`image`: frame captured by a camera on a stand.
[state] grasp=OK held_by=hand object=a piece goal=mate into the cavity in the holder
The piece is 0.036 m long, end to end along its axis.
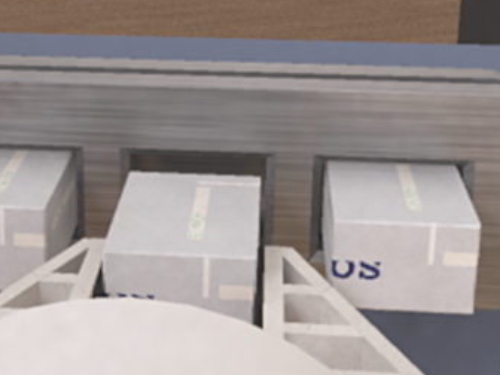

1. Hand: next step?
It's lined up and straight, so slide it straight in.
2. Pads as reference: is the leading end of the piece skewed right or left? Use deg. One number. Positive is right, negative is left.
0
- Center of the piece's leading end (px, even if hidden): (194, 214)
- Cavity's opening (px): (196, 204)
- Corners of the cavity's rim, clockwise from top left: (128, 156), (266, 161), (263, 251), (129, 245)
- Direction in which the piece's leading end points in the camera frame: [0.11, -0.30, 0.95]
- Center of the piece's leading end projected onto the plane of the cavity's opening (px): (196, 201)
